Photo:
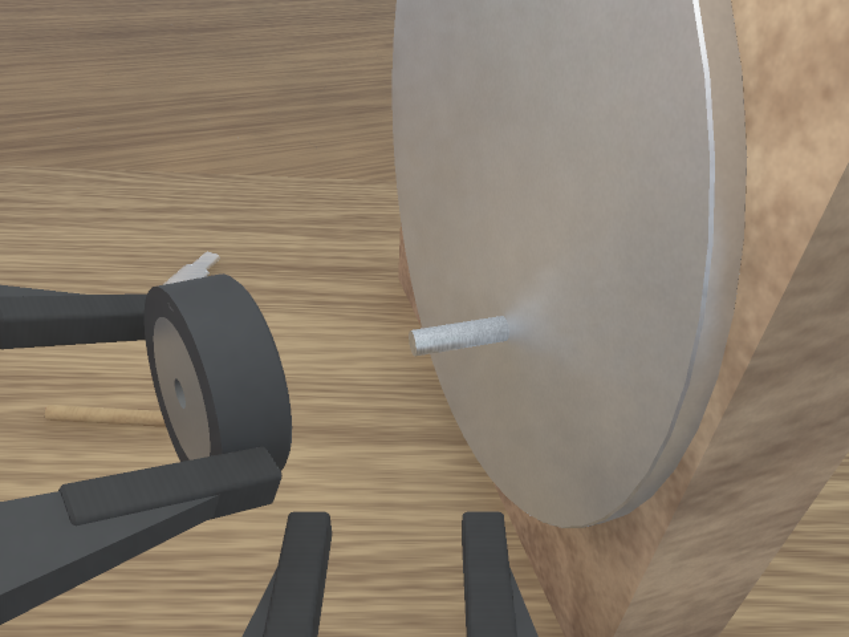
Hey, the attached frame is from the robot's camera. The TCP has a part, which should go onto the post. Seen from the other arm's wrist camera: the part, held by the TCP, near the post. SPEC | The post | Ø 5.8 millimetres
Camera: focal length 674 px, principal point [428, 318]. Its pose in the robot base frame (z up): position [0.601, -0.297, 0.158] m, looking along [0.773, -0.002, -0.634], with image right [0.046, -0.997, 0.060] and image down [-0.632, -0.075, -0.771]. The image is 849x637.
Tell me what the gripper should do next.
Swing the part's tail end 6° up in the image and 19° away from the camera, pivoting on its leading end. Move the part 0.9 mm up in the image and 5.8 mm towards the camera. Then guide it straight on.
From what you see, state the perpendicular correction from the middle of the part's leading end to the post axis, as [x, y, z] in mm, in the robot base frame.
[-3.4, -1.3, 4.6]
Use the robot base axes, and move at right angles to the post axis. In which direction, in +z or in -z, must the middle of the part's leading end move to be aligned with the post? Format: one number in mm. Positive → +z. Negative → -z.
4.6
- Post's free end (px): [412, 343]
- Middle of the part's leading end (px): [246, 374]
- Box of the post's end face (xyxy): [408, 330, 416, 356]
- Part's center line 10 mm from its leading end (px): [200, 387]
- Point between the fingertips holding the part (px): [214, 386]
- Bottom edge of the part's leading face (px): [272, 473]
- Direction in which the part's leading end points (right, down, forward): [0.80, -0.22, 0.56]
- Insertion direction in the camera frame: [0.95, -0.15, 0.27]
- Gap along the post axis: 35.8 mm
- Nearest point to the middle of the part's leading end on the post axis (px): [245, 370]
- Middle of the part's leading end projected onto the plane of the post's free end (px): [407, 348]
